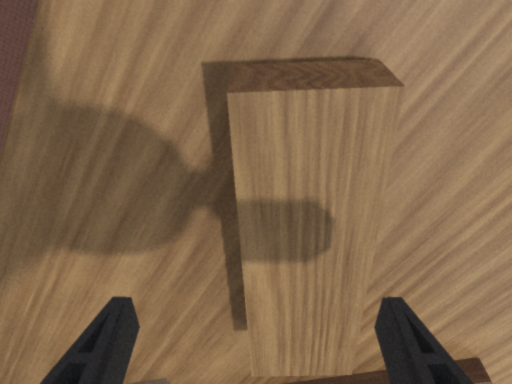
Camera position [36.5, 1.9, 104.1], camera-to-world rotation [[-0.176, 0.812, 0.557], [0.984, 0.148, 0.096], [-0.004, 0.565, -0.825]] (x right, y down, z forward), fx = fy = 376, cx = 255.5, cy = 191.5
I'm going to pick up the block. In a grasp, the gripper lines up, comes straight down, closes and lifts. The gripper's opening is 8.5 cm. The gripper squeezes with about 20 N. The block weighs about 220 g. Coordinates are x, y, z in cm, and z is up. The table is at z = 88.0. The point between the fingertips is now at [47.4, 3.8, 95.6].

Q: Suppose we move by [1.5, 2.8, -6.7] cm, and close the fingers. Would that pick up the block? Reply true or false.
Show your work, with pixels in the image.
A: Open fingertips: [223, 231] and [384, 231]
Their height above the table: 0.9 cm
Way in: clear.
The fingers overlap it by 2.5 cm from their tips.
Width at the pads: 6.1 cm
Once gripped, the pads press on it head-on.
Weight: about 220 g
Center of mass: [303, 248], 0.5 cm horizontally from the middle of where it's gripped
The pads can hold that.
Answer: true

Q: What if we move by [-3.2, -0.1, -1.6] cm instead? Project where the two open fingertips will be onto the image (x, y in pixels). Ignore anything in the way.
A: [145, 213] and [394, 213]

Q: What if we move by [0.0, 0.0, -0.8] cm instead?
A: [142, 293] and [371, 294]

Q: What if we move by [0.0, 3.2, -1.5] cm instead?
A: [230, 290] and [446, 290]

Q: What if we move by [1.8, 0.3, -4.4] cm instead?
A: [167, 259] and [346, 259]
